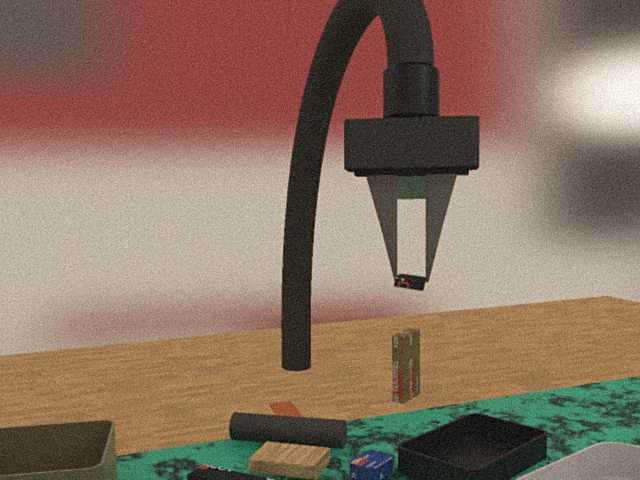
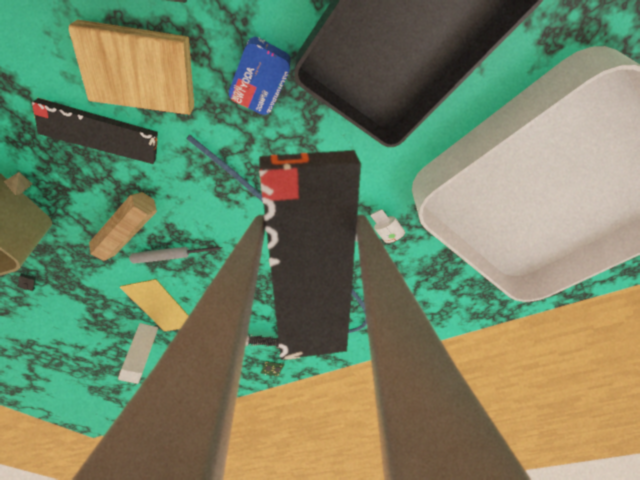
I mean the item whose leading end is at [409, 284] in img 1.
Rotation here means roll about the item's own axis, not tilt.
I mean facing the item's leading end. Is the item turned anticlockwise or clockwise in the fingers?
Clockwise

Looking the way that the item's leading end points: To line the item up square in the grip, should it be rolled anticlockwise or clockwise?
Clockwise
